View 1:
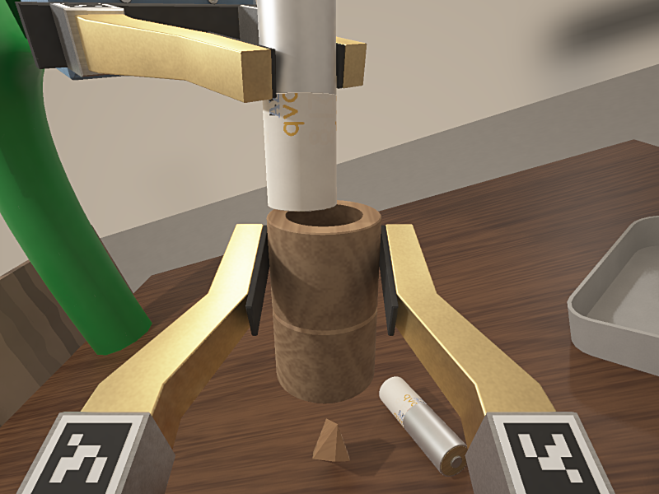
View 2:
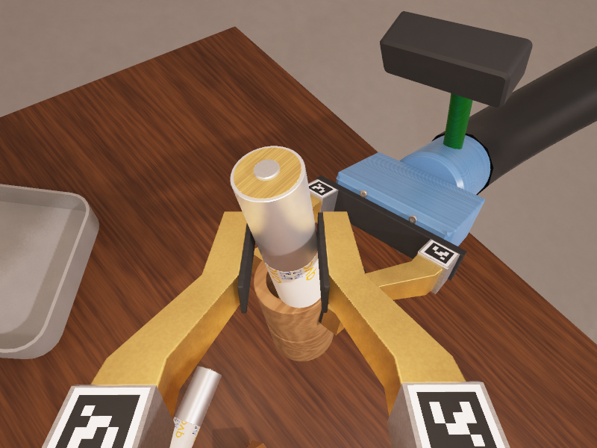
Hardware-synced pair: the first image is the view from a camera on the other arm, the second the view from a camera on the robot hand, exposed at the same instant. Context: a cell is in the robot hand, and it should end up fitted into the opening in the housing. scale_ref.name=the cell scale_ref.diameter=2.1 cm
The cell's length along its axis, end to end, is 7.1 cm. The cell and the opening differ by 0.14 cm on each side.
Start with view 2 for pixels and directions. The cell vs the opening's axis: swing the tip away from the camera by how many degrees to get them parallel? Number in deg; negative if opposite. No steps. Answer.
-3
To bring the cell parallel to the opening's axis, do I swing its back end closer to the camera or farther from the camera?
farther
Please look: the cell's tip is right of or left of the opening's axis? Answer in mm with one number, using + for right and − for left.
3.0
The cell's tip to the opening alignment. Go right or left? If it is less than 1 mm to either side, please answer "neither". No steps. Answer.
left
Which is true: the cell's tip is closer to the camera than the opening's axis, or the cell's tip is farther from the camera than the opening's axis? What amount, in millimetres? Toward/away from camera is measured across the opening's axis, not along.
closer, 6.2 mm
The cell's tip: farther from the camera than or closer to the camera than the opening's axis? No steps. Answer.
closer
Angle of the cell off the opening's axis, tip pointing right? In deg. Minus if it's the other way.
3
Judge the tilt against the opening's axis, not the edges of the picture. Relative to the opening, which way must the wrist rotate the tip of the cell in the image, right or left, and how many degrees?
Left, 3 degrees
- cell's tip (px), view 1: (302, 205)
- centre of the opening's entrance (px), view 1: (324, 214)
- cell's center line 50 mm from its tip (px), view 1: (297, 23)
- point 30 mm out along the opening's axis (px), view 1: (323, 110)
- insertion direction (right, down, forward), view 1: [0.00, 0.93, 0.37]
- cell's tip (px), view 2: (300, 285)
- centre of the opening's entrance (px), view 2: (292, 277)
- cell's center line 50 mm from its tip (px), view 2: (280, 215)
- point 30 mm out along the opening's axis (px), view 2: (284, 236)
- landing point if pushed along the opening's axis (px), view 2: (301, 287)
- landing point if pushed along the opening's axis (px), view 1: (302, 212)
